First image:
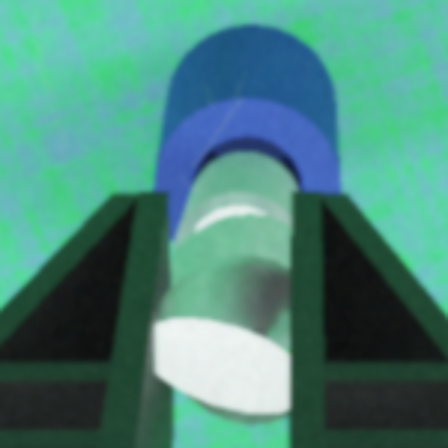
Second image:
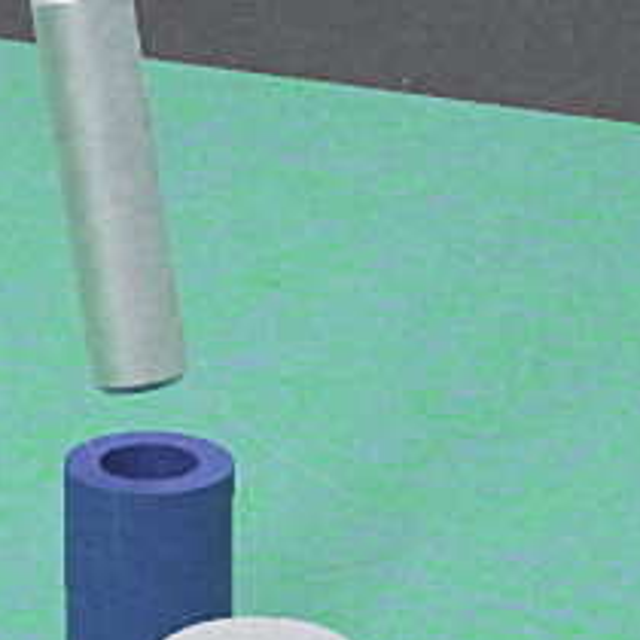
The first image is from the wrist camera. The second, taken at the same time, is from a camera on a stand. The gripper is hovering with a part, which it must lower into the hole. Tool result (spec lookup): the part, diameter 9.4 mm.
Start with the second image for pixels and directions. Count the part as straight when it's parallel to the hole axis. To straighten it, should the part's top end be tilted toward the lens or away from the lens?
Toward the lens, 10 degrees.

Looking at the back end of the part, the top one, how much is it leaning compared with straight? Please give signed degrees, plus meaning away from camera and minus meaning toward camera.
+10°

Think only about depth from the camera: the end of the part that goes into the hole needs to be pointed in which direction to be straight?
Away from the camera

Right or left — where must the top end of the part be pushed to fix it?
It must be pushed to the right.

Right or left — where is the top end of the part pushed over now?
It is pushed over to the left.

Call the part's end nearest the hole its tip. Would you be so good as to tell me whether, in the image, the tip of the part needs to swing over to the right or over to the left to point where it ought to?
It needs to swing 9° over to the left.

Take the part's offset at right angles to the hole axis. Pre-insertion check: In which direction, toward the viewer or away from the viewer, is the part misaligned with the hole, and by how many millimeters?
Away from the viewer, 0.7 mm

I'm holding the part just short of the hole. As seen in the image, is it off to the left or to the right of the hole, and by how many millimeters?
To the left, 0.7 mm

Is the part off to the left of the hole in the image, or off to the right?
It's off to the left.
